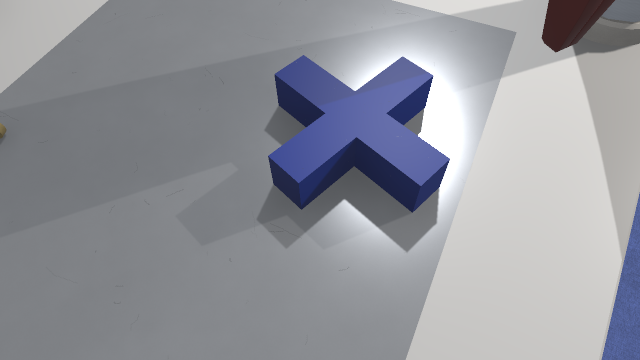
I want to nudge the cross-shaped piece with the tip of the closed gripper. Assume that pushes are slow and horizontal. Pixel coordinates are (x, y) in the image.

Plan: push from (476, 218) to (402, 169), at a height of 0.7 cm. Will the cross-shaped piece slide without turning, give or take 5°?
Yes
